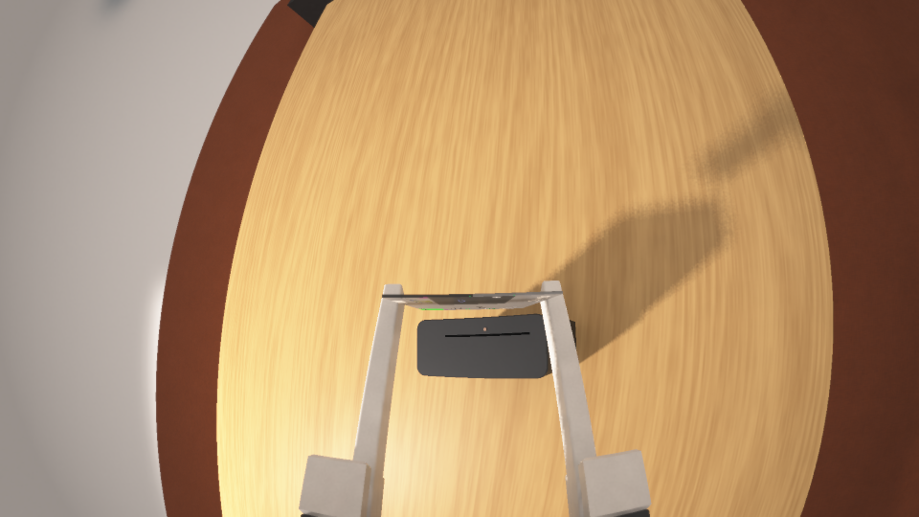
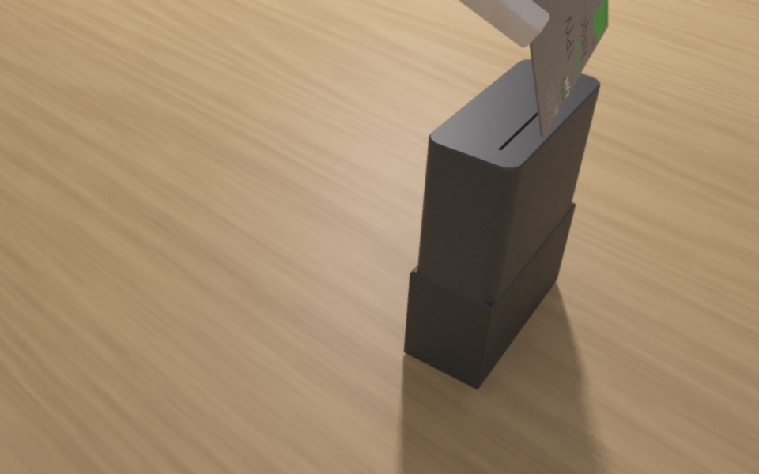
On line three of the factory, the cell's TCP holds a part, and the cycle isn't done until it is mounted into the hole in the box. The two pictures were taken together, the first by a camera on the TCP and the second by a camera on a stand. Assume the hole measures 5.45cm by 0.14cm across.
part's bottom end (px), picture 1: (472, 308)
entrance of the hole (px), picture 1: (485, 335)
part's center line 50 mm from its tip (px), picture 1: (472, 303)
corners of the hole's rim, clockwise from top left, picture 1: (446, 335), (528, 332), (528, 334), (446, 337)
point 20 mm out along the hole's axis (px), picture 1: (470, 334)
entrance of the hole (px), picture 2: (531, 118)
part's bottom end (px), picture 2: (575, 80)
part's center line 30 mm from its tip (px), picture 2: (572, 14)
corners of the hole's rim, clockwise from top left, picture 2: (499, 148), (557, 92), (560, 93), (502, 149)
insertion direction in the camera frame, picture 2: [-0.04, 0.78, 0.63]
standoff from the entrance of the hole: 20.8 mm
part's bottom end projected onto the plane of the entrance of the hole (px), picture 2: (564, 132)
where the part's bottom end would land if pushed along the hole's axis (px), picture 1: (487, 312)

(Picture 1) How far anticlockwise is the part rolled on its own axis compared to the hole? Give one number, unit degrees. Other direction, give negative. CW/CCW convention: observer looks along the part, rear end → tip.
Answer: 0

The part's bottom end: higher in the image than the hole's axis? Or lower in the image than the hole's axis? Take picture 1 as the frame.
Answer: higher

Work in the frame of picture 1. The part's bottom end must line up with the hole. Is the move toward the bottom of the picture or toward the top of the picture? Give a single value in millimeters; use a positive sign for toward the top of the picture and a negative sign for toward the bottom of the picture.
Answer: -13.8

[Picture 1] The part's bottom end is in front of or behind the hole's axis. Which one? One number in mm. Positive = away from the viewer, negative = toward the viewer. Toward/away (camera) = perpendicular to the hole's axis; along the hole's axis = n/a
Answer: 0.7

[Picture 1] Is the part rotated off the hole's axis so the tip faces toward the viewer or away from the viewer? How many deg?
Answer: away, 25°

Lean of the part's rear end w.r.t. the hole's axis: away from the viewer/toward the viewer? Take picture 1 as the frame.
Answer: toward

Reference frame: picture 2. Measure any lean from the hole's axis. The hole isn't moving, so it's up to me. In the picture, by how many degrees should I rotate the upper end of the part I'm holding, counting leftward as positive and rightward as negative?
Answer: -11°

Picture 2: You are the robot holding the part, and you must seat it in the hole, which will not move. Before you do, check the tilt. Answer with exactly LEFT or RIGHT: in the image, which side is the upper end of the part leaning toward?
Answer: LEFT
